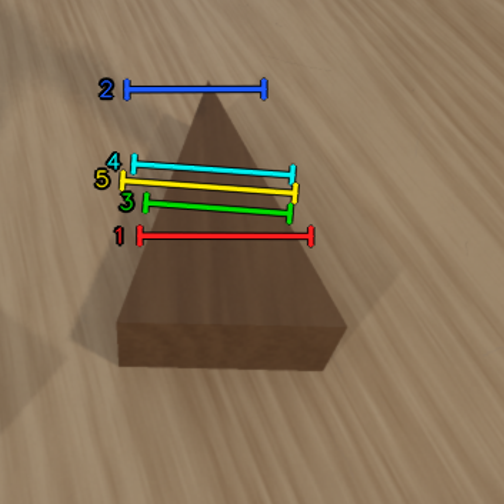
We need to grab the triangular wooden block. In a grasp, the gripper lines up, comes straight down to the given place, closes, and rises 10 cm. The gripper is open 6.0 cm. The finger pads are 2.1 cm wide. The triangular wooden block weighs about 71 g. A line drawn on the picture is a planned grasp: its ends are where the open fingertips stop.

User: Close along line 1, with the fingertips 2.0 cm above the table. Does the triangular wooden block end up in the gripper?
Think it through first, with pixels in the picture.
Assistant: Open fingertips: [139, 235] and [310, 236]
Way in: clear.
The fingers overlap it by 1.0 cm from their tips.
Width at the pads: 4.9 cm
Once gripped, the pads press on it about 15° from head-on.
Weight: about 71 g
Center of mass: [216, 248], 0.2 cm horizontally from the middle of where it's gripped
The pads can hold that.
Answer: Yes.
